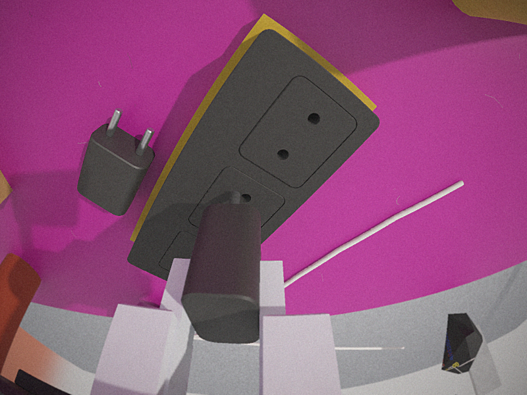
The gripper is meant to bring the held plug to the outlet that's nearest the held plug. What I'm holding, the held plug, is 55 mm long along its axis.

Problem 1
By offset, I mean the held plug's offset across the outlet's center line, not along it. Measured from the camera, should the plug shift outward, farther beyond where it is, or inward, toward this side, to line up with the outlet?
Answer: Outward
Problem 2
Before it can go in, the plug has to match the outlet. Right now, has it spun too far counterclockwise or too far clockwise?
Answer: counterclockwise
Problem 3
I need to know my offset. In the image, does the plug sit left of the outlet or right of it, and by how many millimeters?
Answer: Right of it, 1.1 mm
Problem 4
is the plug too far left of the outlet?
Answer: no
